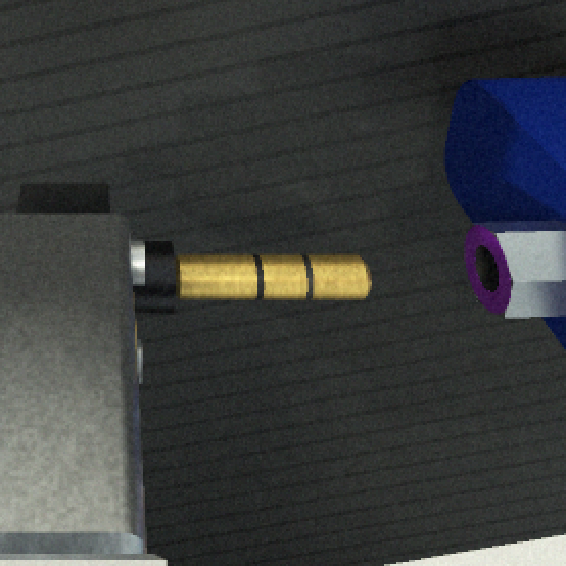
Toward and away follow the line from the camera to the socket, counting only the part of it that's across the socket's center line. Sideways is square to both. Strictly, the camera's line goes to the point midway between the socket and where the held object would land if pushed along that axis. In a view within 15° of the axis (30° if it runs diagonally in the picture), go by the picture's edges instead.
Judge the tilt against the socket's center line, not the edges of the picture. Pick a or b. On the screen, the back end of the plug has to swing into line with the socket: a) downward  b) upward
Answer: a

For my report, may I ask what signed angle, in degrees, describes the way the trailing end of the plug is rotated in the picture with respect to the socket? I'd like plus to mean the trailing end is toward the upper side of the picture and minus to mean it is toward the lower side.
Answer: +2°

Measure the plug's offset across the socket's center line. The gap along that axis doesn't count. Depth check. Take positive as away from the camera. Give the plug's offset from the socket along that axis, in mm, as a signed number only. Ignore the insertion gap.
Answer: +2.3
